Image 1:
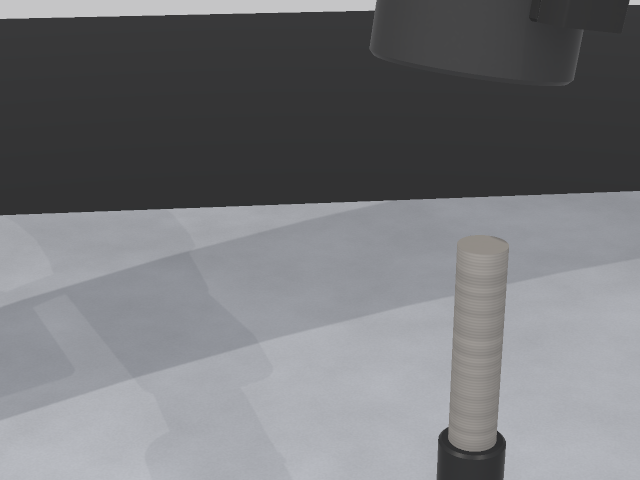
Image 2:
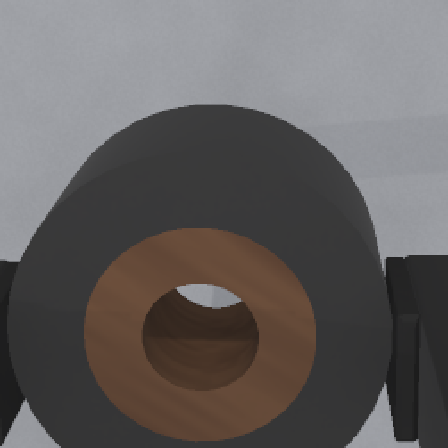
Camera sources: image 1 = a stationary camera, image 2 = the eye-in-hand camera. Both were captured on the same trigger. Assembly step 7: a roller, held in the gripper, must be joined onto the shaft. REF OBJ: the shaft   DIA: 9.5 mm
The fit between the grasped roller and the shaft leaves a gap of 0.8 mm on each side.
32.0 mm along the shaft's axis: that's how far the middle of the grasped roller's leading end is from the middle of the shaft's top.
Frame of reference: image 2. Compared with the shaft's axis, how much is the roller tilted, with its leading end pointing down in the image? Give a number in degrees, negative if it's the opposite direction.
-10

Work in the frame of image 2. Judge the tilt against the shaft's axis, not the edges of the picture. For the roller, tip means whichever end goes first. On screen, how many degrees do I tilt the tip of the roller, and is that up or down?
10°, down

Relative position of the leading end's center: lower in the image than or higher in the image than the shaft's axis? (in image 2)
Higher

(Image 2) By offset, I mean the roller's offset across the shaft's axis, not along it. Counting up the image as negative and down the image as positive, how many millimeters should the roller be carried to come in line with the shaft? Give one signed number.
+0.8 mm

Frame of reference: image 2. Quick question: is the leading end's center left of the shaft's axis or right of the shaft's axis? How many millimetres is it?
5.6 mm right

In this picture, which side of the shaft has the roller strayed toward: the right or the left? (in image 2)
It has strayed toward the right.
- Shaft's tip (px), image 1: [483, 244]
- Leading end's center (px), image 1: [469, 67]
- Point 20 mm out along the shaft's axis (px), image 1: [488, 140]
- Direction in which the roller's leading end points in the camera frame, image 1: [-0.13, 0.95, 0.27]
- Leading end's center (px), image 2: [215, 261]
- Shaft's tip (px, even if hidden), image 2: [199, 227]
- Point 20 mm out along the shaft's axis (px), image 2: [179, 250]
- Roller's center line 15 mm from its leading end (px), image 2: [205, 314]
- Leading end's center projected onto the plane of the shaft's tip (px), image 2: [239, 221]
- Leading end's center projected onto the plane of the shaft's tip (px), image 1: [461, 235]

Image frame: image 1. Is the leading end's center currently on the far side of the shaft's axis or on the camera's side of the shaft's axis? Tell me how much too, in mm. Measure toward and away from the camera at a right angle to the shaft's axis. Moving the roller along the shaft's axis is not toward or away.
4.1 mm to the far side

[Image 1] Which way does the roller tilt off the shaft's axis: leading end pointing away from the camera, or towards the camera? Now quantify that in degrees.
8° towards

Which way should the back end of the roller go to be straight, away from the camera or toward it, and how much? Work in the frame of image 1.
Toward the camera, 8 degrees.
